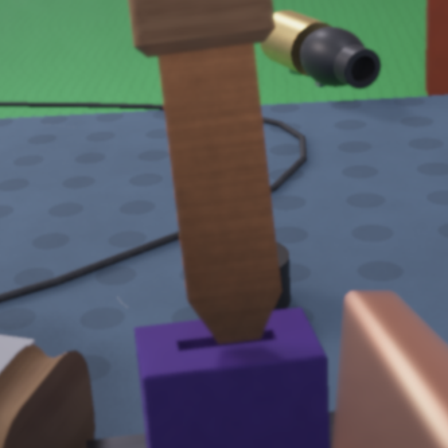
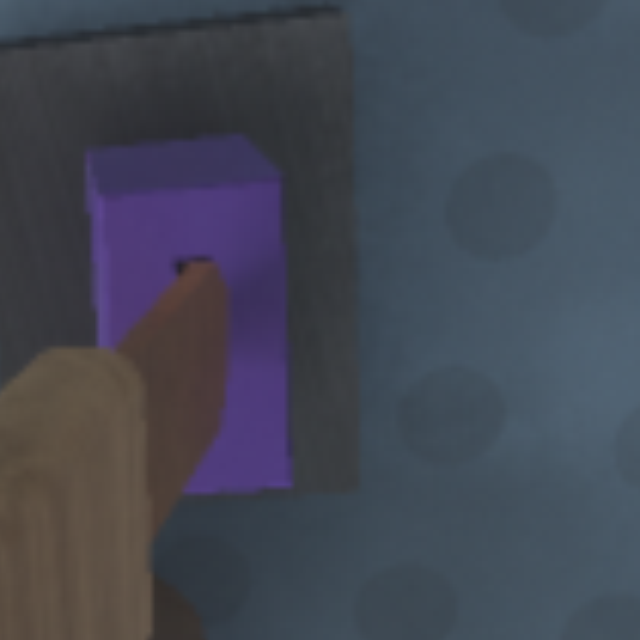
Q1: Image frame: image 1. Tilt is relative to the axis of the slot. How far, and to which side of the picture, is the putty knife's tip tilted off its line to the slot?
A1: 3° to the right
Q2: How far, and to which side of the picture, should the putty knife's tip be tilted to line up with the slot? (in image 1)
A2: 3° to the left
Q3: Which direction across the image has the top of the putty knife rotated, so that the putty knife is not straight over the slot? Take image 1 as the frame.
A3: Left
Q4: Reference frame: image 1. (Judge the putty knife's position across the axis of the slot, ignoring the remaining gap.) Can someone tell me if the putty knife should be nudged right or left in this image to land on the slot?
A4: It should be nudged left.
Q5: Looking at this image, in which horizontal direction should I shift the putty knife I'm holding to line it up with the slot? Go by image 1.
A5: To the left.
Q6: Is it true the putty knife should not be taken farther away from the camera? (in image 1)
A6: No
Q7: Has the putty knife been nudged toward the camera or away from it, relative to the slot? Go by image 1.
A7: Toward it
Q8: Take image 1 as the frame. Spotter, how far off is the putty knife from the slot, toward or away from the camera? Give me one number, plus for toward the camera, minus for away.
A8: +2.1 mm
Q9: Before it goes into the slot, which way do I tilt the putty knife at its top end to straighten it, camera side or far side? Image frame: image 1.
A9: Camera side
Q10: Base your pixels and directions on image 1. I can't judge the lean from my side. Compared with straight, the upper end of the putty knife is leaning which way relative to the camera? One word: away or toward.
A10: away
